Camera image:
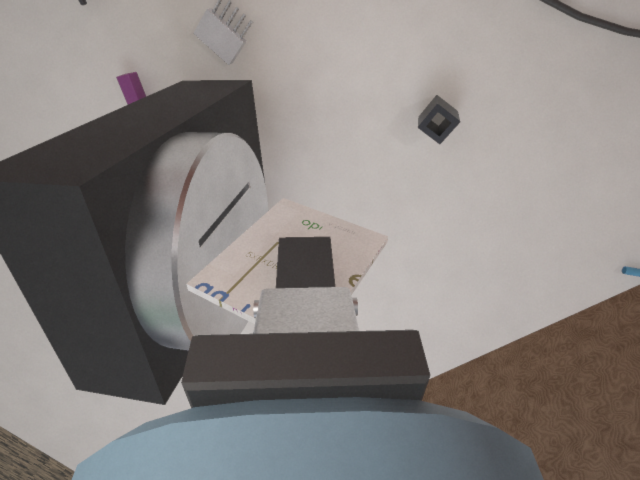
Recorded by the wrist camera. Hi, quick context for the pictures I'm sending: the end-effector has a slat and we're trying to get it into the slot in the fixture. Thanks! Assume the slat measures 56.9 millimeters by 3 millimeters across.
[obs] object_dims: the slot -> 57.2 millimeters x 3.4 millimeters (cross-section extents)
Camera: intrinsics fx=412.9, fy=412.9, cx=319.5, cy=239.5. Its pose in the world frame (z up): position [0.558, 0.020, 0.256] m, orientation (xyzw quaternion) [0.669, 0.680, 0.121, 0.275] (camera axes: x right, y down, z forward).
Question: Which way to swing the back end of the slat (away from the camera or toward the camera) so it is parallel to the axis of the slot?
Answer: Away
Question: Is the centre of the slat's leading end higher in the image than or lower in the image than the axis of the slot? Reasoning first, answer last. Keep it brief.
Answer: Leading end at x=240, y=238, slot at x=227, y=211
Gap along the axis ≈ 21.2 mm
Pushed straight in, it lands at x=188, y=234
Its miss has a component of 25.5 px down in the image
Scale that way ≈ 2.37 px/mm
Offset = 25.5 / 2.37 = 10.8 mm
Answer: Lower
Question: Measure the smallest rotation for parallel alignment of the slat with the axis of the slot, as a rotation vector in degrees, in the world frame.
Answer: [-17, 0, 8]
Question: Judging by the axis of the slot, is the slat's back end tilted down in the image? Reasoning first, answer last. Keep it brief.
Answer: Leading end at x=240, y=238
30 mm back along its center line: x=310, y=268
If it were straight, that would be at x=319, y=244
The difference has a component of 23.2 px down in the image
At about 2.84 px/mm, that's 23.2 / 2.84 = 8.2 mm
Its back end leans asin(8.2 / 30) = 16° that way, so its leading end points up in the image
Answer: Yes
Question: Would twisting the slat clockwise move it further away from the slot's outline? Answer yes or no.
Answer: No
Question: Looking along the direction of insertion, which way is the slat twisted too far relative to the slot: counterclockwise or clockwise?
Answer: counterclockwise
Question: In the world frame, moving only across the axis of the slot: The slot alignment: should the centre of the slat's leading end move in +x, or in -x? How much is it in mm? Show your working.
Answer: Move down in the image ≈ -10.8 mm, along [0.85, 0.00, 0.52]
Move away from the camera ≈ 33.6 mm, along [0.52, 0.00, -0.85]
x: -10.8 × 0.85 + 33.6 × 0.52 = 8.3 mm
Answer: +x, 8.3 mm
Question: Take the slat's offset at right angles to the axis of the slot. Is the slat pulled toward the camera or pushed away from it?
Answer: pulled
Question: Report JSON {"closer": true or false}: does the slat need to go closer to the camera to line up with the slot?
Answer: {"closer": false}
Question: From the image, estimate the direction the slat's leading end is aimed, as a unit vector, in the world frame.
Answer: [-0.14, -0.95, -0.29]
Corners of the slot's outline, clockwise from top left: x=249, y=182, x=250, y=188, x=200, y=248, x=199, y=241
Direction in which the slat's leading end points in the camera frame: [-0.87, -0.34, 0.35]
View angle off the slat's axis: 59°
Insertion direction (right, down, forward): [-0.98, -0.08, 0.20]
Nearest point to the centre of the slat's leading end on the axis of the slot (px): x=271, y=214
